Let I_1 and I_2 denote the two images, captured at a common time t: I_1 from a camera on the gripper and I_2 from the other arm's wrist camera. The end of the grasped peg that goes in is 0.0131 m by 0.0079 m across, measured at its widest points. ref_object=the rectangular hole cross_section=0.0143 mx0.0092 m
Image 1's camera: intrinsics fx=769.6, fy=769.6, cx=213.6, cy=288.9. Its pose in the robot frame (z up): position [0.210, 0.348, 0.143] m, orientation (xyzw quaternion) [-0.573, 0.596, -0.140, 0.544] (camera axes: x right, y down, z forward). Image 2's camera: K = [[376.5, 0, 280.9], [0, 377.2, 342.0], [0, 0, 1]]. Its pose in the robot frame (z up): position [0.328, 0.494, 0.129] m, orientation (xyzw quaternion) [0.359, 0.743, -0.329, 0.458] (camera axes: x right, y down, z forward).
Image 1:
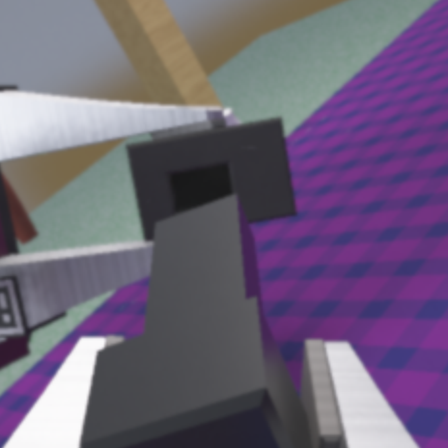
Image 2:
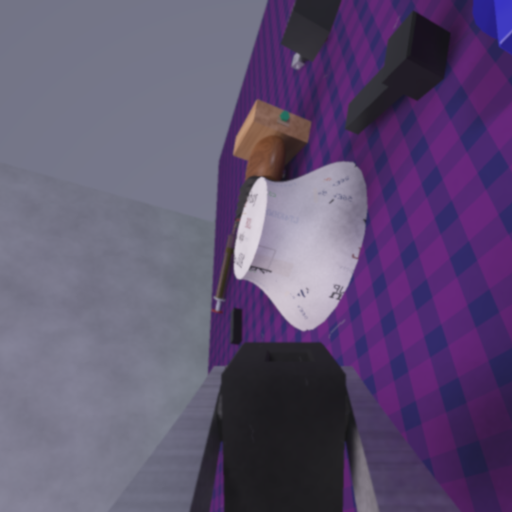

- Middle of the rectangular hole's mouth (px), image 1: [201, 188]
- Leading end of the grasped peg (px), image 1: [205, 230]
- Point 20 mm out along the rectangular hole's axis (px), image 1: [201, 193]
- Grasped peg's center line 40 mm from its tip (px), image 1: [206, 401]
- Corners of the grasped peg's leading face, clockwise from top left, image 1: [155, 222], [236, 193], [254, 237], [175, 264]
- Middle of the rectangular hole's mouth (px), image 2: [289, 354]
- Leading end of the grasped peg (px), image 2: [303, 38]
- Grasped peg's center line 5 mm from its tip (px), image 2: [312, 12]
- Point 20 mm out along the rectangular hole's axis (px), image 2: [289, 265]
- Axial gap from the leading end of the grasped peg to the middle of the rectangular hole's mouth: 65.4 mm
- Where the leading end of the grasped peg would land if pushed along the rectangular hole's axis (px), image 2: [301, 354]
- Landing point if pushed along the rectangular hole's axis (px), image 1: [204, 199]
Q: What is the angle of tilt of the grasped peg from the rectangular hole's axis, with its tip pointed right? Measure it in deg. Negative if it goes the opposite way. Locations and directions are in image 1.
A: 0.0
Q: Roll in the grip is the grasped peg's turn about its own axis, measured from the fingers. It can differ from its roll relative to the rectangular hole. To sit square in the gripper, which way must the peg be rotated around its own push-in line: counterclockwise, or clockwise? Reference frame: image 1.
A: It must be rotated clockwise, by 22.2 degrees.
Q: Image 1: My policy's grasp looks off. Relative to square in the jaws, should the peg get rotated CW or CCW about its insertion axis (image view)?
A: CW
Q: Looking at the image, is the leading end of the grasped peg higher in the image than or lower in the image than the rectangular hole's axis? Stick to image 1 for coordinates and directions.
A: Lower
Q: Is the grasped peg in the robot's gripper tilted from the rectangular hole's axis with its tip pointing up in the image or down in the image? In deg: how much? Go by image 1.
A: Up, 21.4°
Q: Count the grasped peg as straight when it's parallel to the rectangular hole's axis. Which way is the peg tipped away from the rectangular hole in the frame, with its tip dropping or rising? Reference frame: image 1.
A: rising
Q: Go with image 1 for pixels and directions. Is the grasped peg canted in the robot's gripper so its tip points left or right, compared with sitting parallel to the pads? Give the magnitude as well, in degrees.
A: Left, 1.2°
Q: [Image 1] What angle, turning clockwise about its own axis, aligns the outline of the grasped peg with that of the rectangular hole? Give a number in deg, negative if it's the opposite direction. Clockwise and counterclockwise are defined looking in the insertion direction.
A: +11.6
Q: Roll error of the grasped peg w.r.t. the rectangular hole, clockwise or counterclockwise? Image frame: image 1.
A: Counterclockwise
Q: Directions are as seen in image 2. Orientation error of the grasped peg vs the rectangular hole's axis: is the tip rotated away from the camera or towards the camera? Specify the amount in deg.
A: Away, 3.0°
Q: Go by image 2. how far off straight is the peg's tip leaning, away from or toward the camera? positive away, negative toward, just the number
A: +3.0°
